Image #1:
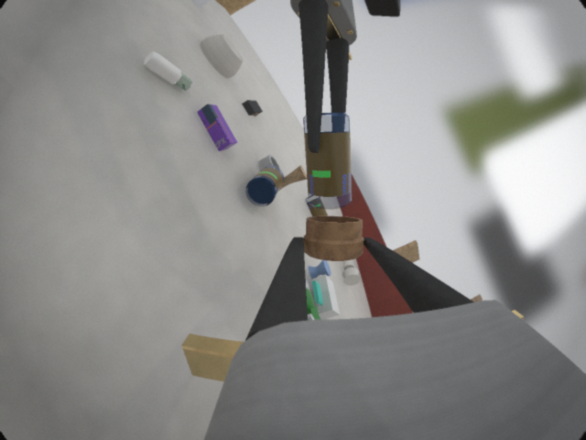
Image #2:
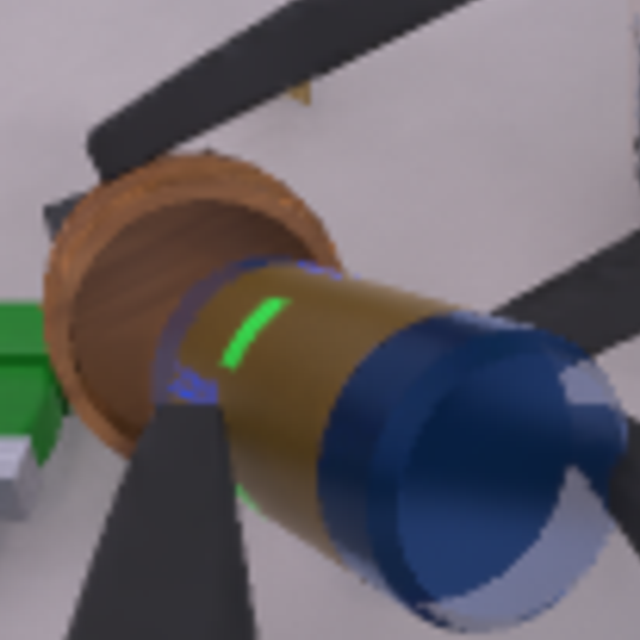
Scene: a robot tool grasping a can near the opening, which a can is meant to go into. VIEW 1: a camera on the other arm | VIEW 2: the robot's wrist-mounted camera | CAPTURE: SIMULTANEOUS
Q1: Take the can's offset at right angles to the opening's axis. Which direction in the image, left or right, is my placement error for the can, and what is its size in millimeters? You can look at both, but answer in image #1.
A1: Left, 3.6 mm
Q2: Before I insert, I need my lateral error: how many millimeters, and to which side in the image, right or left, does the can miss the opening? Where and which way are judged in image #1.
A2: 3.6 mm, left
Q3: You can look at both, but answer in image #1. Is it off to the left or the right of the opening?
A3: left
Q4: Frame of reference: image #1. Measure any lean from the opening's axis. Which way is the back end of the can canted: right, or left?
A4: It's canted left.
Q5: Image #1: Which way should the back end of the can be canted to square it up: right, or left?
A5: It should be canted right.
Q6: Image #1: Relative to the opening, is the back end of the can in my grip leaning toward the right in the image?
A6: No
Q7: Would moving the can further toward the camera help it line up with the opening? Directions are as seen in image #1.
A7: No
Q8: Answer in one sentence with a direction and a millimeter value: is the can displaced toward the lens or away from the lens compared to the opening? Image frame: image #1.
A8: It is displaced 4.3 mm toward the lens.
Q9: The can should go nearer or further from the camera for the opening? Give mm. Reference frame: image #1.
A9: Further, 4.3 mm.
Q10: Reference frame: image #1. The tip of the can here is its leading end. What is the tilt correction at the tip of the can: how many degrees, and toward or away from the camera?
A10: 16.9° toward the camera
